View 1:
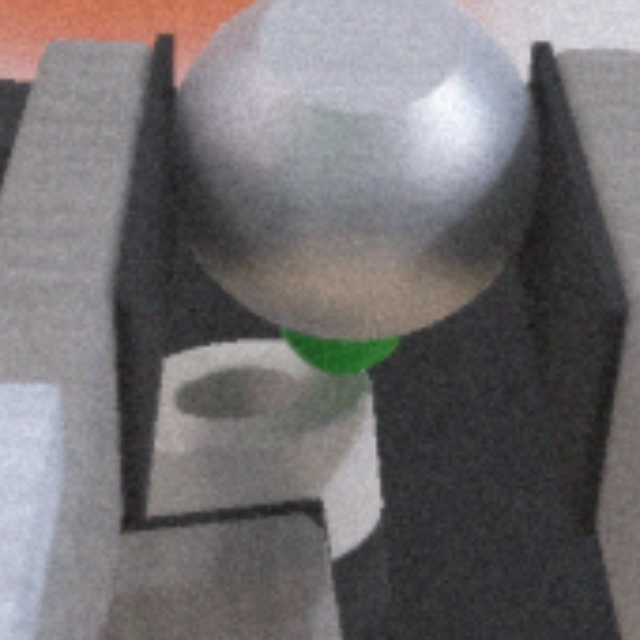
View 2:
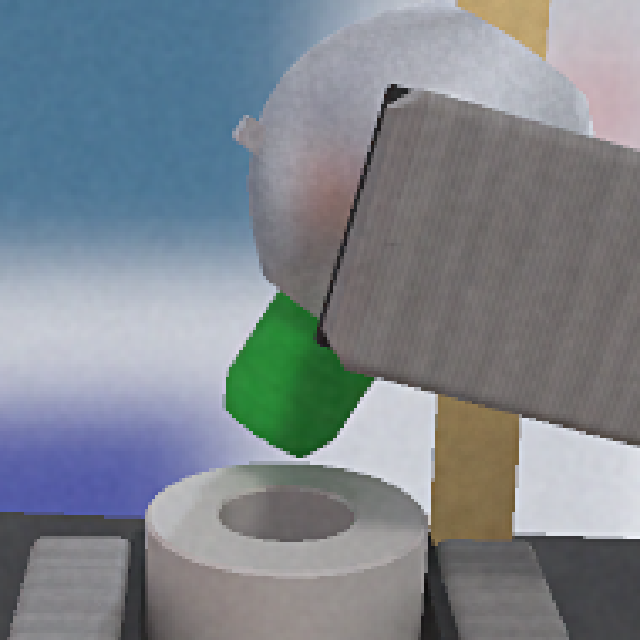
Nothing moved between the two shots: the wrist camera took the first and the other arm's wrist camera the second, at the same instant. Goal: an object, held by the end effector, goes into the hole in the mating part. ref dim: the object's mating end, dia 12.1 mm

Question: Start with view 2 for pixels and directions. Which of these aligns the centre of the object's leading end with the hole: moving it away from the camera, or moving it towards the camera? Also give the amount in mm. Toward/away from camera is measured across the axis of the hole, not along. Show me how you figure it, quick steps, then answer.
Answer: View 2: tip at (264, 430), hole at (286, 512)
View 1: tip at (340, 336), hole at (238, 390)
Let g be the gap along the axis, d the offset away from view 2's camera, and s the offset to the right in view 2
s ≈ -2.3 mm
In view 2 it looks 7.7 mm out along the axis: 0.92 g + 0.39 d = 7.7
In view 1 it looks 10.4 mm across the axis (right is positive): 0.99 d - 0.14 s = 10.4
Solving: g = 4.1 mm, d = 10.2 mm
So: 10.2 mm towards

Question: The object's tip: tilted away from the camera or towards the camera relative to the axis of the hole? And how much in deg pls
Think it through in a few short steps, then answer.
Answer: If it were straight, the object would be seen about 70° from end-on
It's seen about 80° from end-on
Its back end leans 80 - 70 = 10° away from the camera, so its tip points towards the camera
So: 10° towards

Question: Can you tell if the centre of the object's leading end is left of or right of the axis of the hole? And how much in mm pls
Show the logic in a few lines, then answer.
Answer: Tip at (264, 430), hole at (286, 512)
Gap along the axis ≈ 4.0 mm
Pushed straight in, it lands at (263, 470)
Its miss has a component of 24.1 px left
Scale that way ≈ 10.69 px/mm
Offset = 24.1 / 10.69 = 2.3 mm
So: 2.3 mm left

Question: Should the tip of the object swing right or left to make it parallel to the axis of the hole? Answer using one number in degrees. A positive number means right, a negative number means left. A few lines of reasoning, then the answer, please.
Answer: Tip at (264, 430)
30 mm back along its center line: (446, 152)
If it were straight, that would be at (271, 101)
The difference has a component of 179.1 px right
At about 11.43 px/mm, that's 179.1 / 11.43 = 15.7 mm
Its back end leans asin(15.7 / 30) = 32° that way, so its tip points left
So: 32
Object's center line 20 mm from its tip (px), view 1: (349, 202)
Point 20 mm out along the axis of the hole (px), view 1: (216, 193)
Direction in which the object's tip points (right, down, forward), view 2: [-0.53, 0.80, 0.29]
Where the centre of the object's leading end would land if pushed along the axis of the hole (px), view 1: (343, 374)

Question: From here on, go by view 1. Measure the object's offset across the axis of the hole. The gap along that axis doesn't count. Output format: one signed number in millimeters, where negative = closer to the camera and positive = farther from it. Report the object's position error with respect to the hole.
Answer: 1.2

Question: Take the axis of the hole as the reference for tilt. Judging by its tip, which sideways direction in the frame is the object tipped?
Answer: Left
